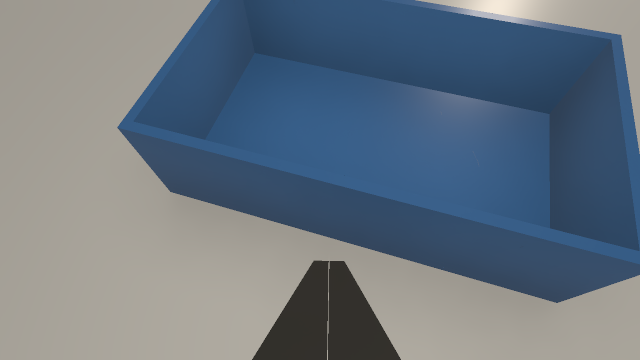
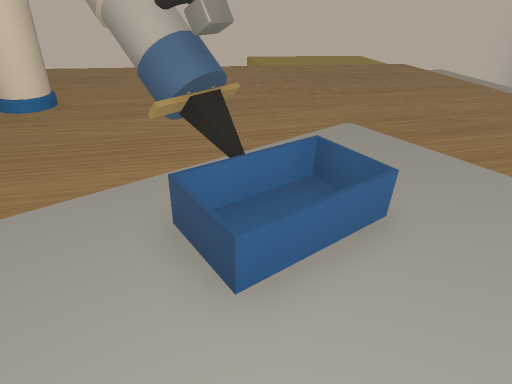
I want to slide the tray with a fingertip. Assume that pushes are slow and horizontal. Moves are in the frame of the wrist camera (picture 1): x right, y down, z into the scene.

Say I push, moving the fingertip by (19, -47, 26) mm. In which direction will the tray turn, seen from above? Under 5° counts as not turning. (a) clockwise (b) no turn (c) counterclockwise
b

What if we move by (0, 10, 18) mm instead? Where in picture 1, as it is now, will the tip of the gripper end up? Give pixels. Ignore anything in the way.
(327, 282)
